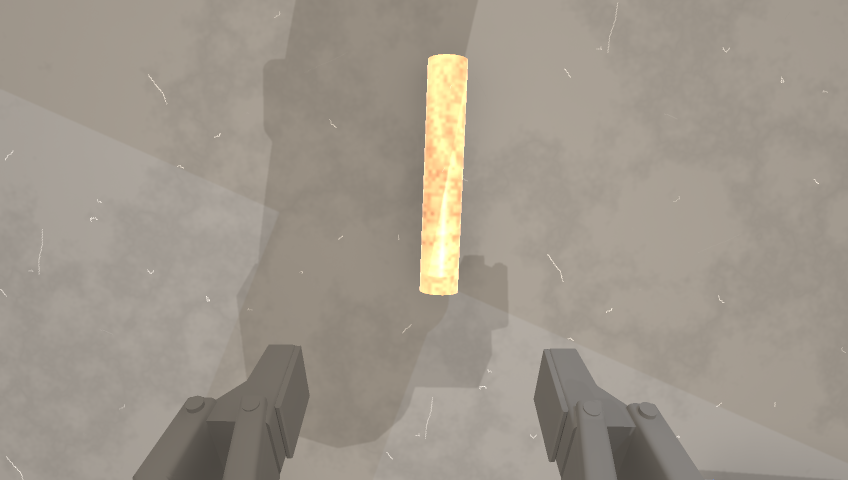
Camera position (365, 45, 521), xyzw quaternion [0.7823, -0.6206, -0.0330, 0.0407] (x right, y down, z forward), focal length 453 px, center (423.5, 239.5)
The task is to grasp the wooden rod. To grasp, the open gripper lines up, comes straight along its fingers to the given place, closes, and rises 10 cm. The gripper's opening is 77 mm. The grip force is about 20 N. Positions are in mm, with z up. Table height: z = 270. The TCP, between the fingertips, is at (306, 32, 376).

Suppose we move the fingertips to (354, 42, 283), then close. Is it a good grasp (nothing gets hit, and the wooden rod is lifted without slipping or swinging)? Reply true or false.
true
